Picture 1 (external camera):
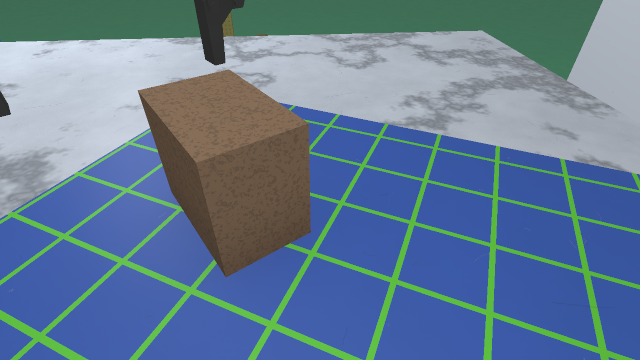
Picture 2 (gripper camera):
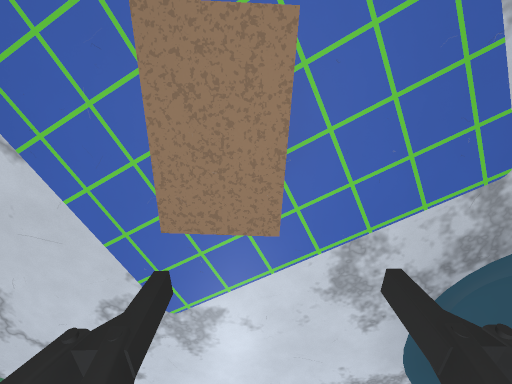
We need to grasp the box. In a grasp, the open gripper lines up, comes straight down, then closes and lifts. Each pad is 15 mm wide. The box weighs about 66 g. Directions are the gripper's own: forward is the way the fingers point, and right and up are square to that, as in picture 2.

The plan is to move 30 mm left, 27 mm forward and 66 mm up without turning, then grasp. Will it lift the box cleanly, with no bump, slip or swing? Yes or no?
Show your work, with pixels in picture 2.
Open fingertips: (110, 139) and (319, 137)
Their height above the table: 34 mm
Way in: clear.
The fingers overlap it by 33 mm from their tips.
Width at the pads: 49 mm
Once gripped, the pads press on it head-on.
Weight: about 66 g
Center of mass: (228, 130), 4 mm horizontally from the middle of where it's gripped
The pads can hold that.
Answer: Yes
